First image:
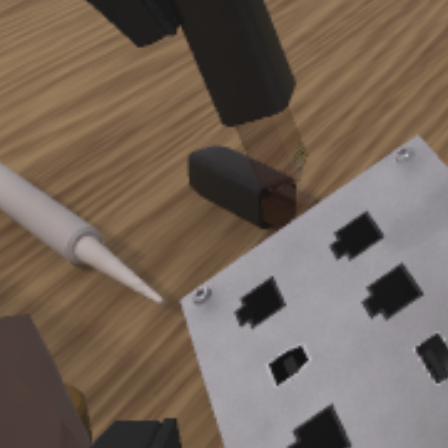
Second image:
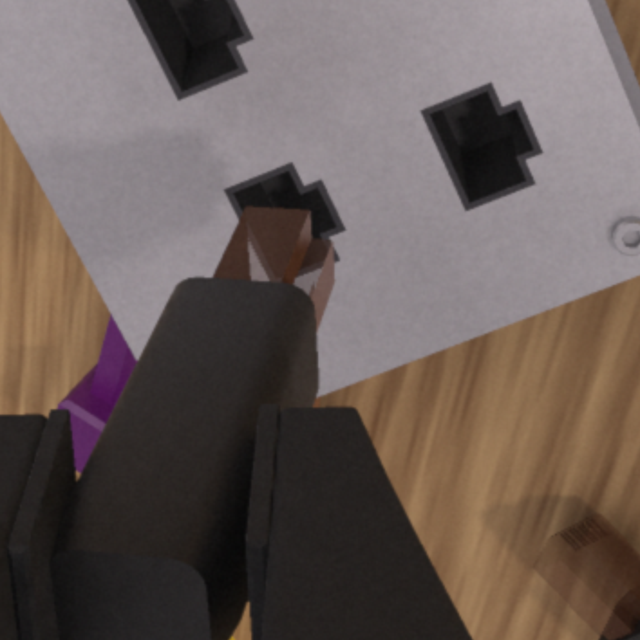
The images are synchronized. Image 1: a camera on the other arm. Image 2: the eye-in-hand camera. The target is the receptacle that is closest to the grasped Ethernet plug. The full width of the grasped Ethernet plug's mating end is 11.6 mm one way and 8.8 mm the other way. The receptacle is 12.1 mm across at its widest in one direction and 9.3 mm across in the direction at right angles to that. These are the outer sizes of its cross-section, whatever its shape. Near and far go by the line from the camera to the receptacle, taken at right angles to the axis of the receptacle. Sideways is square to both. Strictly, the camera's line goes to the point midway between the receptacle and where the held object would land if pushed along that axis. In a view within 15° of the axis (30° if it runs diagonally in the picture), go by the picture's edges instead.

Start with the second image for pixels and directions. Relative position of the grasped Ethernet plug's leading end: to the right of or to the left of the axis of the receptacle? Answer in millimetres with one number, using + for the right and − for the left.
0.2
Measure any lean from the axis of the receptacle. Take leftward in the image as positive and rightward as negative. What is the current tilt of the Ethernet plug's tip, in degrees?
-10°
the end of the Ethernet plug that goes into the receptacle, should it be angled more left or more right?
left
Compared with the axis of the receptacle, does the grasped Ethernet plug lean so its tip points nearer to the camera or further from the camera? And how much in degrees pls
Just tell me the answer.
Nearer, 7°
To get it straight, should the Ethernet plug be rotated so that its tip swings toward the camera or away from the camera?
Away from the camera
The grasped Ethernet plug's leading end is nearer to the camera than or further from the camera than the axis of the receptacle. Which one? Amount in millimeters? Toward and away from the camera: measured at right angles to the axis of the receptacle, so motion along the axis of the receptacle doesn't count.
Nearer, 7.9 mm
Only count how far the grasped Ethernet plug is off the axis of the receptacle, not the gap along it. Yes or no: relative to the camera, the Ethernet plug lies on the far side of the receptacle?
No
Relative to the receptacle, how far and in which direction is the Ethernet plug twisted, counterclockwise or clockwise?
It's twisted 22° clockwise.
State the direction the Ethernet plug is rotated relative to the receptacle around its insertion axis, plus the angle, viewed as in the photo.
clockwise, 22°
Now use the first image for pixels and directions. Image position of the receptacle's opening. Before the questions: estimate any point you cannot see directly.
x=358, y=235
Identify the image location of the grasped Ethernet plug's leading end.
x=288, y=172
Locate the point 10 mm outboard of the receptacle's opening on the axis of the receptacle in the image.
x=334, y=200
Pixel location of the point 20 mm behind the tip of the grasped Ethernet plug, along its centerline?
x=251, y=82
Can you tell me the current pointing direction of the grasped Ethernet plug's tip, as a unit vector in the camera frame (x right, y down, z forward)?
[0.28, 0.82, 0.49]
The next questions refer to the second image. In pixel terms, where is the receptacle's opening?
x=282, y=225
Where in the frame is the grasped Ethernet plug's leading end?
x=281, y=256
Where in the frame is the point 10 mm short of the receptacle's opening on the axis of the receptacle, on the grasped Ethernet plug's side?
x=278, y=263
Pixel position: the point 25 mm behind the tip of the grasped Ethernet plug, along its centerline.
x=221, y=401
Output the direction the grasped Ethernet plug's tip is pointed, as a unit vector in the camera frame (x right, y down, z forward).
[0.18, -0.45, 0.87]
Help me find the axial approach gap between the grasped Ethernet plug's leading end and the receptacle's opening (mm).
24.3 mm
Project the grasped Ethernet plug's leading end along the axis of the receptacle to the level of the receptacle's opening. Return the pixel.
x=289, y=163
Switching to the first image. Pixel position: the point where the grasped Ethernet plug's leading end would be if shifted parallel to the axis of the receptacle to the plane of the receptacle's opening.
x=351, y=260
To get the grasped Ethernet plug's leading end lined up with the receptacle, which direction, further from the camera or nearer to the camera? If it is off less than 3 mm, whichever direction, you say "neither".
Further
